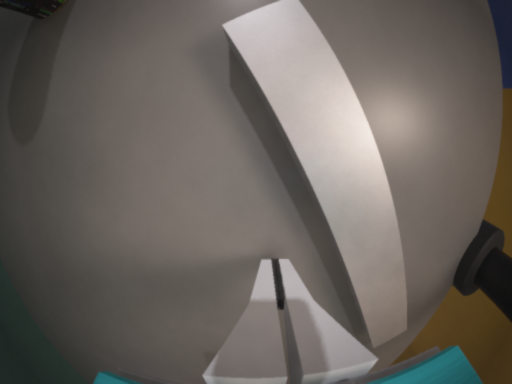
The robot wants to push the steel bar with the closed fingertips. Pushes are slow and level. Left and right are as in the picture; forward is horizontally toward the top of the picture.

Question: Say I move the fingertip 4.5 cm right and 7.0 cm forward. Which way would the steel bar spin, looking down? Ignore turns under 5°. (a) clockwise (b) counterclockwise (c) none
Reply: a
